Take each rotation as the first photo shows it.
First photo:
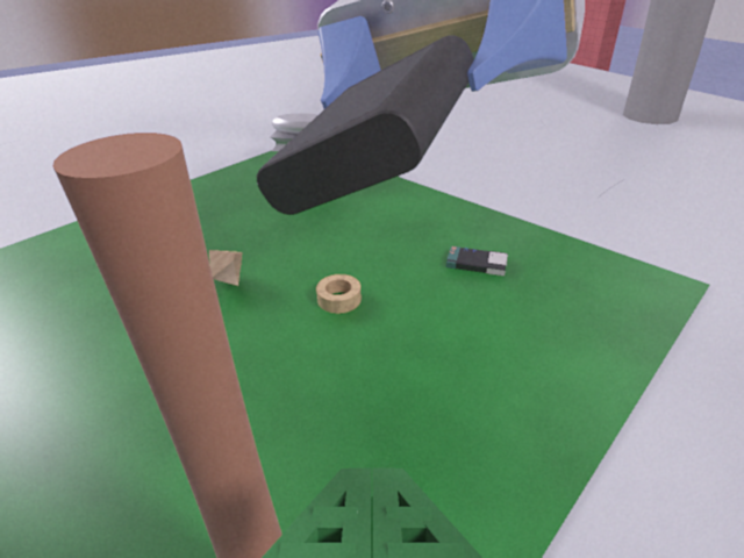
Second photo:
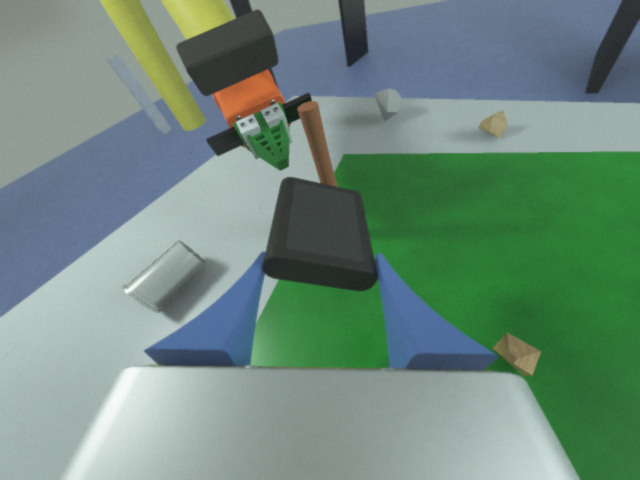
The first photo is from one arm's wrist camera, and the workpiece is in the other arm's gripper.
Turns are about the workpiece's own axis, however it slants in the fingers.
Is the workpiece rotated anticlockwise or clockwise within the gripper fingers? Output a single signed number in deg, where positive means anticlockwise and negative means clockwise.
+14

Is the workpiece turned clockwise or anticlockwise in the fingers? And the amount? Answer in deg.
Anticlockwise, 14°

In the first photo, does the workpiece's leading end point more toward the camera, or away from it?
Toward
